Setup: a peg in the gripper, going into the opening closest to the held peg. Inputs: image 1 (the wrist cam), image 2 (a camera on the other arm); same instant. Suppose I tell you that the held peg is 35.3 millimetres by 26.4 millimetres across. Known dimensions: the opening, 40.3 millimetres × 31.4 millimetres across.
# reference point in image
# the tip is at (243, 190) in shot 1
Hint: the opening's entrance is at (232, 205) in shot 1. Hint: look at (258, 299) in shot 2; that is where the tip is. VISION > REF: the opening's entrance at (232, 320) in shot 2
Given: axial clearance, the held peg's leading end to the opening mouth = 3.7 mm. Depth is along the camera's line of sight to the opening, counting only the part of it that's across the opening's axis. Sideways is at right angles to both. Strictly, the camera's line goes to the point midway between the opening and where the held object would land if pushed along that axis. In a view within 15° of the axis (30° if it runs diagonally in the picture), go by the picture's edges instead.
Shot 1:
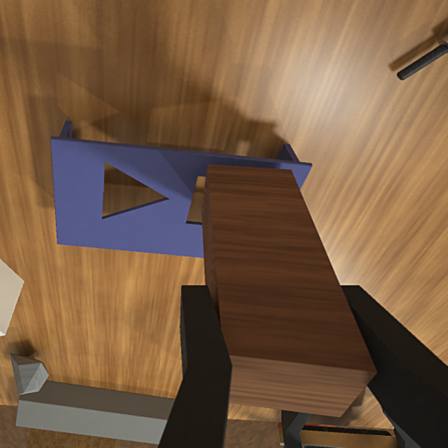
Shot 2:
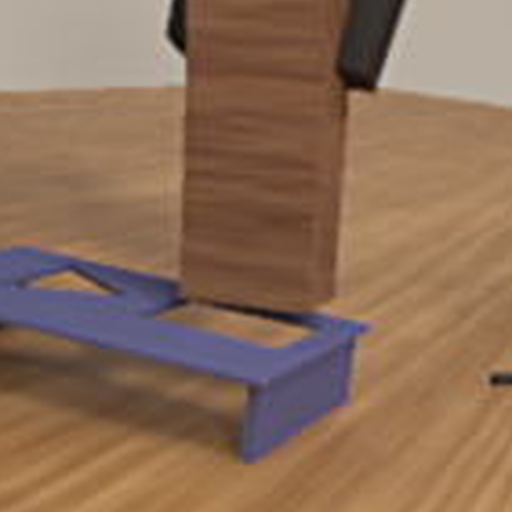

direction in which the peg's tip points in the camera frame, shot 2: [-0.05, 0.94, 0.33]
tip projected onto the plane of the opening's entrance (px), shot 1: (241, 185)
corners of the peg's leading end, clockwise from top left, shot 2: (179, 299), (215, 285), (334, 298), (307, 314)
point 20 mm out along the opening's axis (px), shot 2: (240, 244)
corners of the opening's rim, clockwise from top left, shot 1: (197, 176), (284, 184), (263, 231), (185, 223)
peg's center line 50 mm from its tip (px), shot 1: (263, 286)
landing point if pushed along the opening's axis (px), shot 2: (257, 312)
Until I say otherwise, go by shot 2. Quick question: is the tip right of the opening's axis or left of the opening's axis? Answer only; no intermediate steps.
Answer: right
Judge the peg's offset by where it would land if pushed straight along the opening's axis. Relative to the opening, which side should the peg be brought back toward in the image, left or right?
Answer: Left
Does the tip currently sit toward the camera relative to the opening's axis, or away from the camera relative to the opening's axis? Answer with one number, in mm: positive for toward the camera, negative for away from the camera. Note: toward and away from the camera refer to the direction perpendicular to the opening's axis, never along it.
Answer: -12
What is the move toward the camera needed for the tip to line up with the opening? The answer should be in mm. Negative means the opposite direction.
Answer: 12
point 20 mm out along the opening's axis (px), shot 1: (241, 237)
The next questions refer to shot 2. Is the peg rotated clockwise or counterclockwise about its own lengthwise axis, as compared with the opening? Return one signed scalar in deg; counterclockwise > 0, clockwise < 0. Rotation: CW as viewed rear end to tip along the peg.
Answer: 6
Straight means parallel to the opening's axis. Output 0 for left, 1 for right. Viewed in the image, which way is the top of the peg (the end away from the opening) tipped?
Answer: 0
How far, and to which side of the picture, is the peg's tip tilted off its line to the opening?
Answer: 4° to the right
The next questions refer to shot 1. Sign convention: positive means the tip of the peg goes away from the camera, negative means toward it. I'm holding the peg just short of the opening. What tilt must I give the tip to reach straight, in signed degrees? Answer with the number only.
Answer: -3
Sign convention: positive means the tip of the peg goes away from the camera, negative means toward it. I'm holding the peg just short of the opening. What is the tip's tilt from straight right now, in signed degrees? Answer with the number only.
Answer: 3
